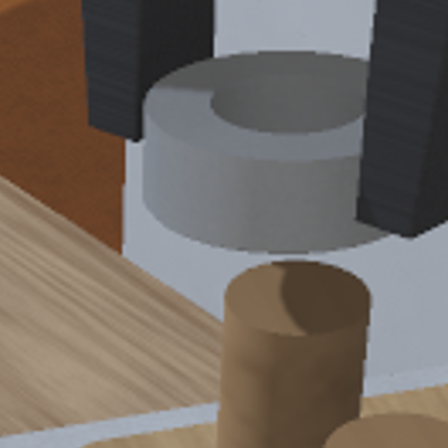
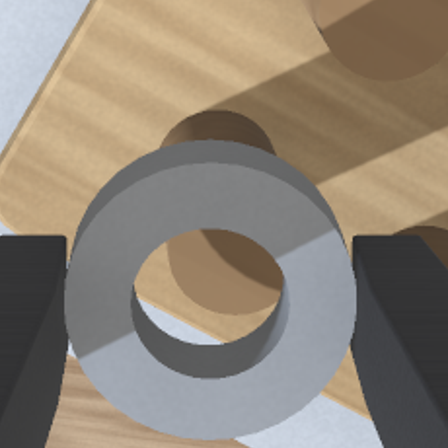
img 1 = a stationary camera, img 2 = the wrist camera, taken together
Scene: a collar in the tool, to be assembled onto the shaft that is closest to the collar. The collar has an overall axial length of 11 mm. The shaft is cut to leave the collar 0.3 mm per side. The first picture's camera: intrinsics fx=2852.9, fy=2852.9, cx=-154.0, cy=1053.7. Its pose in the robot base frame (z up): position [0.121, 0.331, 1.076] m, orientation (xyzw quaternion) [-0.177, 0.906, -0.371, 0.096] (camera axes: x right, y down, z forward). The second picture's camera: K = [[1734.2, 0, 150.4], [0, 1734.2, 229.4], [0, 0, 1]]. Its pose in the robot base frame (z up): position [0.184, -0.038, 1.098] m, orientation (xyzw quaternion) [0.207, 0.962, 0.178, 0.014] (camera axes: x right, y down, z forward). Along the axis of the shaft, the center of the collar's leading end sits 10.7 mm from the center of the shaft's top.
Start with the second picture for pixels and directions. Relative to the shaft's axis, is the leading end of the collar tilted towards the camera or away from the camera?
Away
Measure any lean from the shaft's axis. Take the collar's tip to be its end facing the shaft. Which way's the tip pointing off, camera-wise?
Away from the camera.
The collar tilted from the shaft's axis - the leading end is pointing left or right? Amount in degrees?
3° right
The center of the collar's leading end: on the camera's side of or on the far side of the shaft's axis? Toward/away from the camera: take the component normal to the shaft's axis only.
Camera's side
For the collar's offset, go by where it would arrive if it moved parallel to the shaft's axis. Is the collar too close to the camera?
Yes.
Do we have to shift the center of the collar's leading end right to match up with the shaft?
Yes
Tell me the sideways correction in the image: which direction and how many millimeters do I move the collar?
Right, 4.0 mm
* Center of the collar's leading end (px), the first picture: [282, 195]
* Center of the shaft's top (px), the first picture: [297, 297]
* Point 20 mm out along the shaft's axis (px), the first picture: [310, 136]
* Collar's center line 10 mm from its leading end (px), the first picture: [287, 110]
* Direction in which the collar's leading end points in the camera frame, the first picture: [0.04, 0.77, 0.64]
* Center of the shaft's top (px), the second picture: [237, 251]
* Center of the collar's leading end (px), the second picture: [208, 274]
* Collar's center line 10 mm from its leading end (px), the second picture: [210, 302]
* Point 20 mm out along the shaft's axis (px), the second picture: [254, 315]
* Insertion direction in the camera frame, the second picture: [-0.05, -0.35, 0.94]
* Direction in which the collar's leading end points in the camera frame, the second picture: [0.01, -0.29, 0.96]
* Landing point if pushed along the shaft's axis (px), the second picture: [201, 241]
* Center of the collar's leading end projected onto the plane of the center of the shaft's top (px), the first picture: [276, 279]
